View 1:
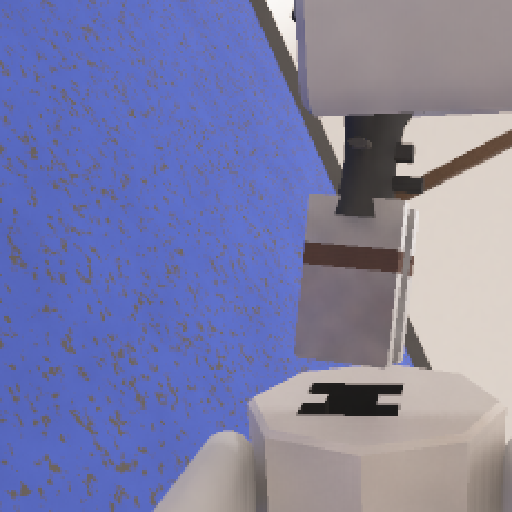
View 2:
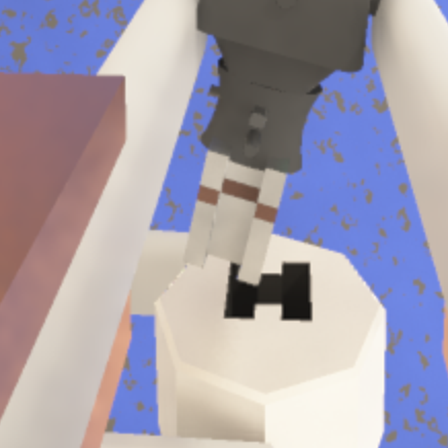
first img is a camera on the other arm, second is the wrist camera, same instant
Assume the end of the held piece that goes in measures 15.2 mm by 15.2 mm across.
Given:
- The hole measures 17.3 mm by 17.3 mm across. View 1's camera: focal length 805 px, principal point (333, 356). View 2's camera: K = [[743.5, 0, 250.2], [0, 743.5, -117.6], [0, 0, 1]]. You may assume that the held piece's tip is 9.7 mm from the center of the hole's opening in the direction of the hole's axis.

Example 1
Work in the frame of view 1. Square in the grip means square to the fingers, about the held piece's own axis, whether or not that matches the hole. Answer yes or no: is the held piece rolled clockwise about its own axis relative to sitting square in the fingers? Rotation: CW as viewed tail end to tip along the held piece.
Yes
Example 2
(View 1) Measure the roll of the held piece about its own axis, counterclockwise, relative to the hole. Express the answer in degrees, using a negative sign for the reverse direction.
-6
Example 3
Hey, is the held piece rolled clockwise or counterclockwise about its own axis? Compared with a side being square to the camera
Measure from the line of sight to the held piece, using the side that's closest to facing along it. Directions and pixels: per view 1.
Clockwise
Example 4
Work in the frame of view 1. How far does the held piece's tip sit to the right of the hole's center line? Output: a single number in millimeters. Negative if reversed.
-0.2
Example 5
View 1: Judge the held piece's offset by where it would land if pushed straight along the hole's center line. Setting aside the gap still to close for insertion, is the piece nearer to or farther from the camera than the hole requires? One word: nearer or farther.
nearer
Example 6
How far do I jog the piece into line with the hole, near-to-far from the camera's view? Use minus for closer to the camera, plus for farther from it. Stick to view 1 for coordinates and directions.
+8.4 mm
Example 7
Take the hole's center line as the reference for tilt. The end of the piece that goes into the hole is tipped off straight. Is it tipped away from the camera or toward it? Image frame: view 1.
toward
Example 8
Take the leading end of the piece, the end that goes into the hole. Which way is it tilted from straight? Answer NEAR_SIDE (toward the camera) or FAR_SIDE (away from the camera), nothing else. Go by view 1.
NEAR_SIDE
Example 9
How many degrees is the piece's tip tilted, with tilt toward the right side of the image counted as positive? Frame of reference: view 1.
-7°
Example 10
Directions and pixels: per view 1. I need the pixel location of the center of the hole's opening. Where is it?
(352, 398)
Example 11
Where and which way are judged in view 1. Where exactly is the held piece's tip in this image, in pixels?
(350, 360)
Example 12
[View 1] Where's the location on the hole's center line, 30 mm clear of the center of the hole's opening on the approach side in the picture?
(348, 230)
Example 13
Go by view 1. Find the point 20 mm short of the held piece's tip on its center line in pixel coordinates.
(362, 239)
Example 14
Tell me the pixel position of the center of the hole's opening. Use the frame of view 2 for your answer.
(269, 288)
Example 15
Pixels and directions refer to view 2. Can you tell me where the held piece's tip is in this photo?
(227, 247)
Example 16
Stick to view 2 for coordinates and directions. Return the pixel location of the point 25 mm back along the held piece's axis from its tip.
(253, 143)
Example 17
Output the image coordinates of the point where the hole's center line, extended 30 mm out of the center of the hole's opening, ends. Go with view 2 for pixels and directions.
(268, 153)
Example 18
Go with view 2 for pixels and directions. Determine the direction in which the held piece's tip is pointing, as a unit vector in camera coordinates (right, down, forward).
[-0.21, 0.94, 0.27]
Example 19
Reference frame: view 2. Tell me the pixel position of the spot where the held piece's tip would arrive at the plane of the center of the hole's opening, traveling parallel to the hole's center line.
(228, 290)
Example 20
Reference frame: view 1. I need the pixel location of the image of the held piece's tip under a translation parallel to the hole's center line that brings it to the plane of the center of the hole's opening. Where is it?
(351, 415)
